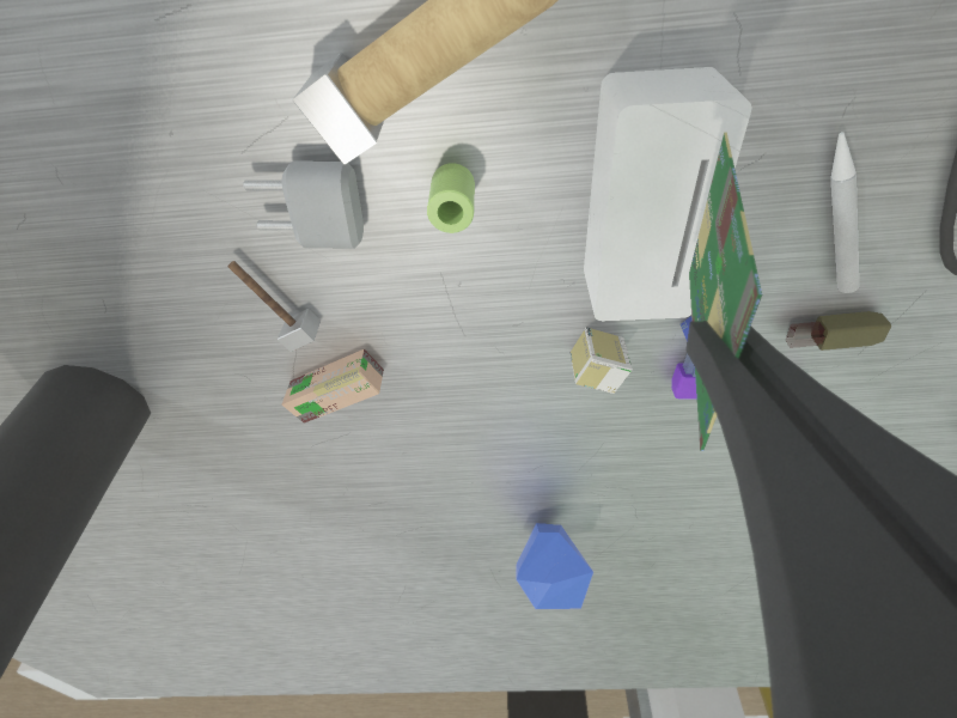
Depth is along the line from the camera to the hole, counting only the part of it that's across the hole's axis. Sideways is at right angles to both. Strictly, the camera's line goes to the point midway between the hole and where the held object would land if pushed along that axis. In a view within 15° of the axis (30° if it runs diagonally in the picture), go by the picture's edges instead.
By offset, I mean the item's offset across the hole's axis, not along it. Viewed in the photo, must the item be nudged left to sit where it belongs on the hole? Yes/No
Yes

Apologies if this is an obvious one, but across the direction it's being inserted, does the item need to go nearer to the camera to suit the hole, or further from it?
further

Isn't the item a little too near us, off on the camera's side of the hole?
Yes

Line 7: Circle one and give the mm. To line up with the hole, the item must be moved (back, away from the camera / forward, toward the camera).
Back, away from the camera, 14.1 mm

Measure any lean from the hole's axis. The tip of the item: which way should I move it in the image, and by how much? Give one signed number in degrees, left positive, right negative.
11°

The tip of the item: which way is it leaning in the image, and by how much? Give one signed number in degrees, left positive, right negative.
-11°
